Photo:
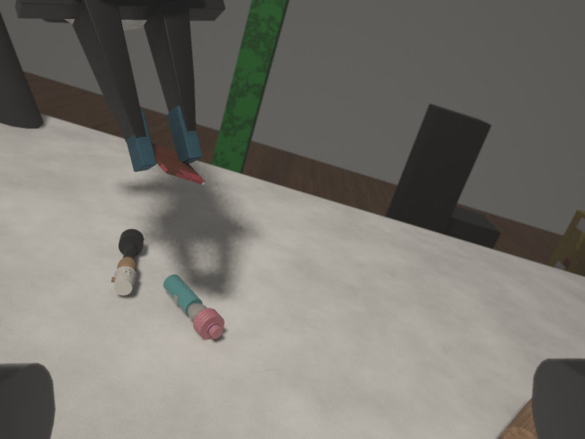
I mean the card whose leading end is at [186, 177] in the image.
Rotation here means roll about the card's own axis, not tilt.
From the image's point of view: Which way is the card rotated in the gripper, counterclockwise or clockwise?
Clockwise
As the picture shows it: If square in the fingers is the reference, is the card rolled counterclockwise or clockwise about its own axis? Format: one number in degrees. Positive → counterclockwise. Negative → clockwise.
-28
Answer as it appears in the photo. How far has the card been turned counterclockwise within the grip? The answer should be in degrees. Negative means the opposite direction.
-28
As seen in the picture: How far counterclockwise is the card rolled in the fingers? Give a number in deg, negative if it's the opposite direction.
-28
